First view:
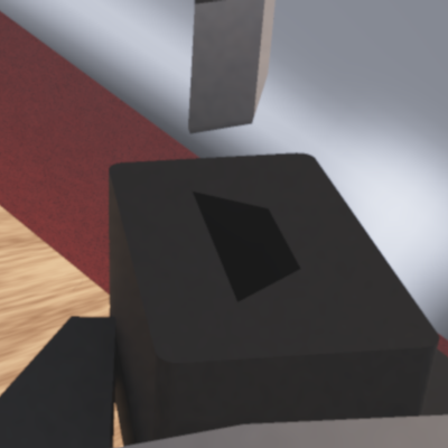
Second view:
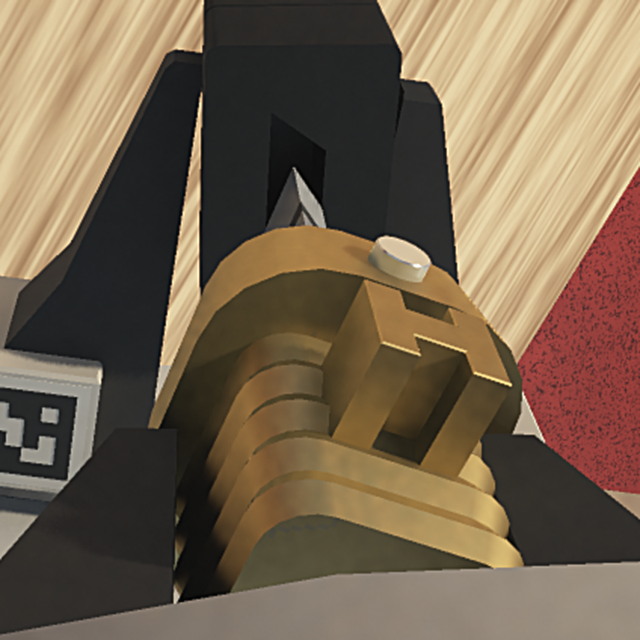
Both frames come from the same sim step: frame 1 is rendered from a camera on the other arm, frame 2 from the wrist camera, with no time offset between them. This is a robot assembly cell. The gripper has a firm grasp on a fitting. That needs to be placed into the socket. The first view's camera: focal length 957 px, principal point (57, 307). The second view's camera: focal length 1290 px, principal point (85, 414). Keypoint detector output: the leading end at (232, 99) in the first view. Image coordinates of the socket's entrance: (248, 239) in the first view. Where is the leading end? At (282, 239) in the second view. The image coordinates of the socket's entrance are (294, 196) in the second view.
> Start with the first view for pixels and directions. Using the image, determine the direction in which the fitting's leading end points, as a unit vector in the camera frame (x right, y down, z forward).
[0.02, 0.84, 0.55]
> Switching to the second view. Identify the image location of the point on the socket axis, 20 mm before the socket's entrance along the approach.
(309, 280)
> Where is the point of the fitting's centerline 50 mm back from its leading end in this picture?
(333, 562)
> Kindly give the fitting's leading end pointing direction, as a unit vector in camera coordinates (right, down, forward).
[0.06, -0.53, 0.85]
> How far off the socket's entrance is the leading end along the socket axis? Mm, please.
12 mm
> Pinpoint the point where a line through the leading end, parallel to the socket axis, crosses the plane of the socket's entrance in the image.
(275, 193)
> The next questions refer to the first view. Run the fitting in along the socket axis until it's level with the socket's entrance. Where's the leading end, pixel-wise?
(222, 238)
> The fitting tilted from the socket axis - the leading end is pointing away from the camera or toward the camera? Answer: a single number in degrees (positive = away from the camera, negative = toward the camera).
0
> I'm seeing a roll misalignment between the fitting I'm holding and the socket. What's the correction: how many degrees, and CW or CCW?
20° CCW
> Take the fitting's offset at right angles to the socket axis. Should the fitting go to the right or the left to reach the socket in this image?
The right
